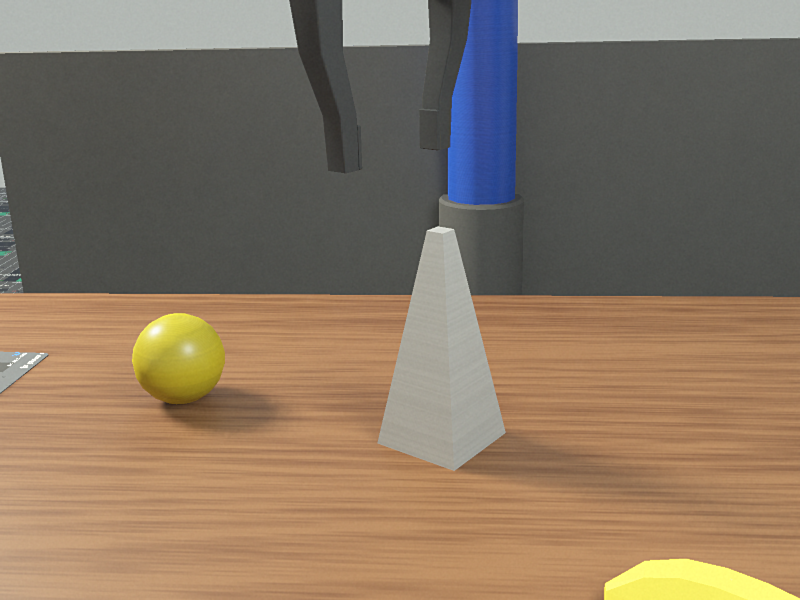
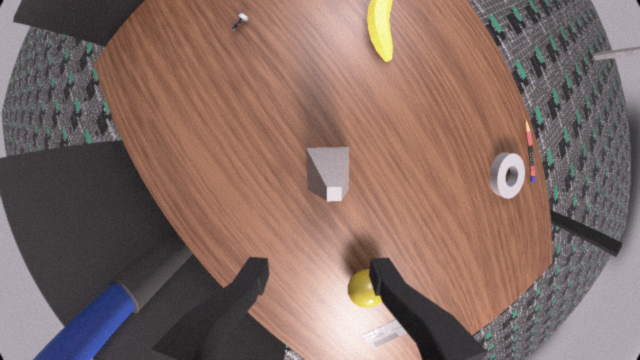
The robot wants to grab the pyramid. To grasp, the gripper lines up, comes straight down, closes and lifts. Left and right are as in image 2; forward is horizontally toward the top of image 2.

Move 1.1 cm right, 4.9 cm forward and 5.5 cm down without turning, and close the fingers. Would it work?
Yes
